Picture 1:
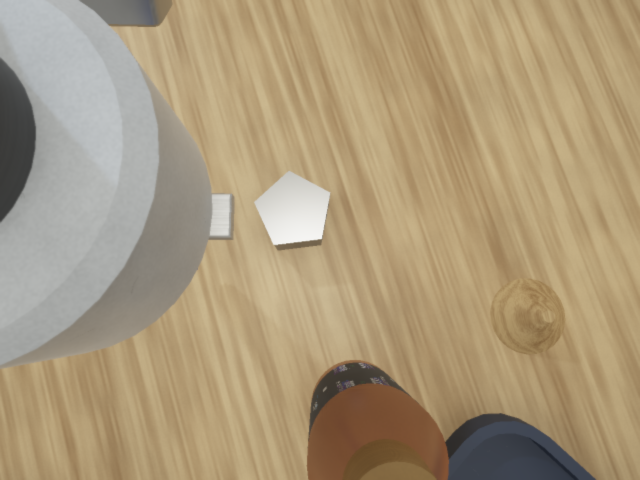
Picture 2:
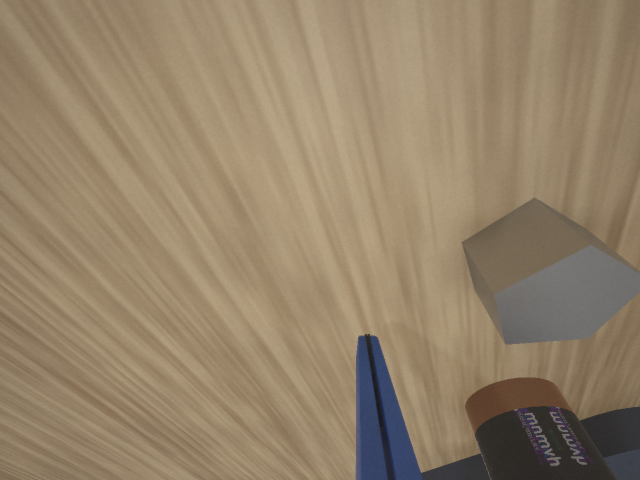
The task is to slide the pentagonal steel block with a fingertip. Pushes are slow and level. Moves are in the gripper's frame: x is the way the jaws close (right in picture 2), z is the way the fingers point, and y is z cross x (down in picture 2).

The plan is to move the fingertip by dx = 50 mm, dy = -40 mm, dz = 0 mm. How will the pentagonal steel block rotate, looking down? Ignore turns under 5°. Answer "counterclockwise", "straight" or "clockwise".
clockwise

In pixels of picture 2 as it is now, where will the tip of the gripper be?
[547, 259]

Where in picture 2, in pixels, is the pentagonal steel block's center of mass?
[538, 275]

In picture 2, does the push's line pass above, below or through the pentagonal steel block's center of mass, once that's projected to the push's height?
Above it
